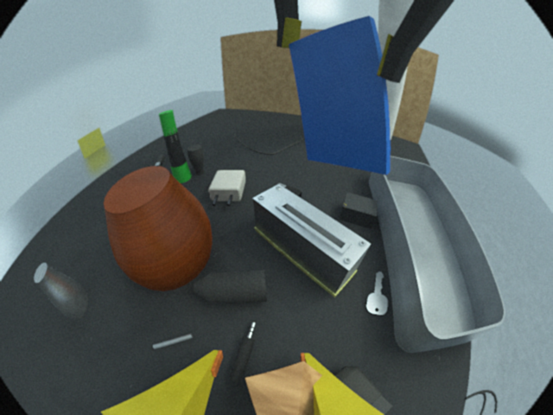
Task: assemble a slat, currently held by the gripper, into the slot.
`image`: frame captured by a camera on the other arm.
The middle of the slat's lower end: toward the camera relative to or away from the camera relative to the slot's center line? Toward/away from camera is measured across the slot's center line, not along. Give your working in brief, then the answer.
Bottom at (344, 165), slot at (311, 223)
Gap along the axis ≈ 54.2 mm
Pushed straight in, it lands at (330, 222)
Its miss has a component of 4.6 px away from the camera
Scale that way ≈ 0.87 px/mm
Offset = 4.6 / 0.87 = 5.3 mm
Answer: Away
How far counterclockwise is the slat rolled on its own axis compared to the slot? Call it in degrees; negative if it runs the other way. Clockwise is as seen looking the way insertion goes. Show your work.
Across its bottom, its midline runs from (310, 159) to (388, 174)
Matched to the slot, that would run from (308, 160) to (389, 172)
So it's rolled about 5° clockwise
Answer: -5
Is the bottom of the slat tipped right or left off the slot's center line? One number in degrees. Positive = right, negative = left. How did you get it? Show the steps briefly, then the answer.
Bottom at (344, 165)
50 mm back along its center line: (336, 87)
If it were straight, that would be at (357, 89)
The difference has a component of 20.6 px left
At about 1.73 px/mm, that's 20.6 / 1.73 = 11.9 mm
Its rear end leans asin(11.9 / 50) = 14° that way, so its bottom points right
Answer: 14
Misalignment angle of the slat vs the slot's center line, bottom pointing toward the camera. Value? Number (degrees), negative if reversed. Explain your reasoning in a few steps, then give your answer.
If it were straight, the slat would be seen about 63° from end-on
It's seen about 73° from end-on
Its rear end leans 73 - 63 = 10° away from the camera, so its bottom points toward the camera
Answer: 10
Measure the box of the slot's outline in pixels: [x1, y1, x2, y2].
[281, 202, 345, 248]
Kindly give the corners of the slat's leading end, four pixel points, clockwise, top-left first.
(307, 160), (312, 158), (389, 172), (386, 175)
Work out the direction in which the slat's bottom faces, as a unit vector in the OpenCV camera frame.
[0.17, 0.87, 0.46]
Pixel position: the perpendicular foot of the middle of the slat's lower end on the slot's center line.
(321, 164)
